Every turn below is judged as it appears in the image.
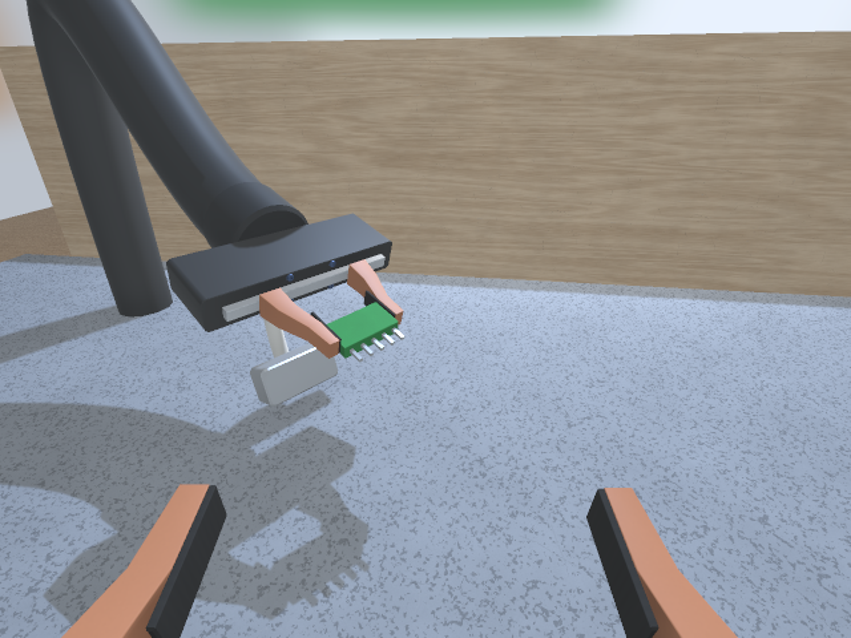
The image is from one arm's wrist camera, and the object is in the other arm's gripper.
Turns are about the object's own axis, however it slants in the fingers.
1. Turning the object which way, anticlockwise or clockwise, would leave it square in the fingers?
clockwise
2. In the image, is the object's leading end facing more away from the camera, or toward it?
toward
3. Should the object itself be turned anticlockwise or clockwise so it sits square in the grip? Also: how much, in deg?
clockwise, 6.1 degrees
